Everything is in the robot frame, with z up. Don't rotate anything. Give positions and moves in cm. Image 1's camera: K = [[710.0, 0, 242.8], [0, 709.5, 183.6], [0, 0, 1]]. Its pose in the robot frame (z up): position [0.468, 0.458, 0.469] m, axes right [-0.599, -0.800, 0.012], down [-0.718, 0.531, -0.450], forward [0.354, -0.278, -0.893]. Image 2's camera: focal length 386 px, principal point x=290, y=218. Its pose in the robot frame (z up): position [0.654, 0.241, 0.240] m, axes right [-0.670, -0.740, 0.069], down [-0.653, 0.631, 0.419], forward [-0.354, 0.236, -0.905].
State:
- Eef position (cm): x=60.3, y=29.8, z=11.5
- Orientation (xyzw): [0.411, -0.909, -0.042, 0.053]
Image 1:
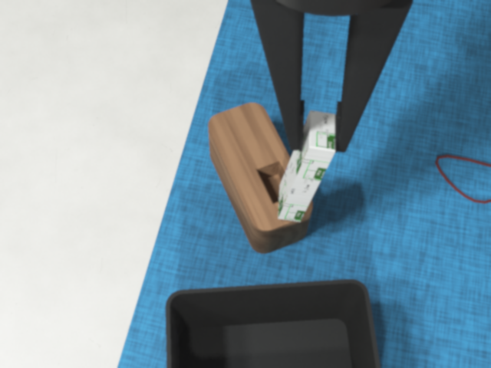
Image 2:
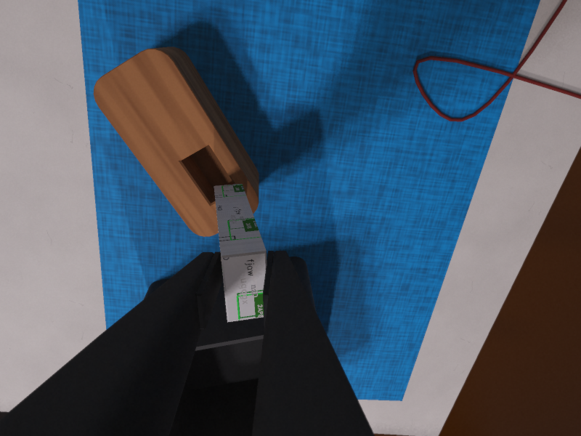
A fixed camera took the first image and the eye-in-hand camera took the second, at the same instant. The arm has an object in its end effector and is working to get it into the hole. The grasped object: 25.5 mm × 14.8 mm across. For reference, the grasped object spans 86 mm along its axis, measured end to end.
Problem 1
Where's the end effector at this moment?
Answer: x=60.3, y=29.8, z=11.5
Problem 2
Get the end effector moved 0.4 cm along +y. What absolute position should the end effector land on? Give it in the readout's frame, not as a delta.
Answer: x=60.3, y=30.2, z=11.5
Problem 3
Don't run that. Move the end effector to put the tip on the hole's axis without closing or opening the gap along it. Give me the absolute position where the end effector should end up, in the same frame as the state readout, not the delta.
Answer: x=62.2, y=29.4, z=11.5
